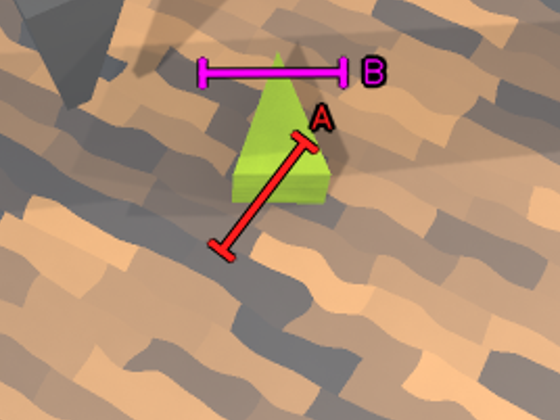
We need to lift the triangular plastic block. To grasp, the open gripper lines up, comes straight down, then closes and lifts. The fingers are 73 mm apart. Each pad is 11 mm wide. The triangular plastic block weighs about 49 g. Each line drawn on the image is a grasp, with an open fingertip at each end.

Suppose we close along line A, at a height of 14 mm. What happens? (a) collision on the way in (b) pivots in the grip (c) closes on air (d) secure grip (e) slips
a
